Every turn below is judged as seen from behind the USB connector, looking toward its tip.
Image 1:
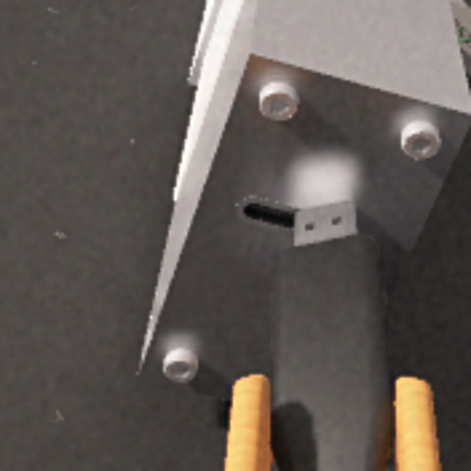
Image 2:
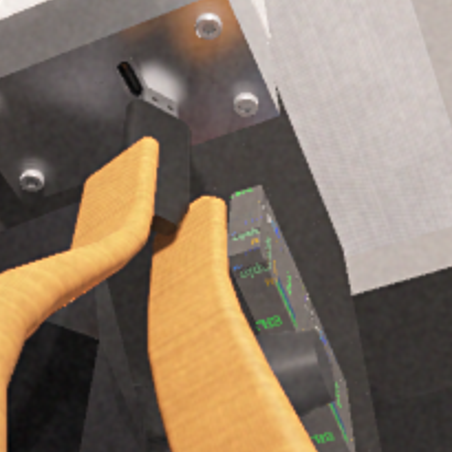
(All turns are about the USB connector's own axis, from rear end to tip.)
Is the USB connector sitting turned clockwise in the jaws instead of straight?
no
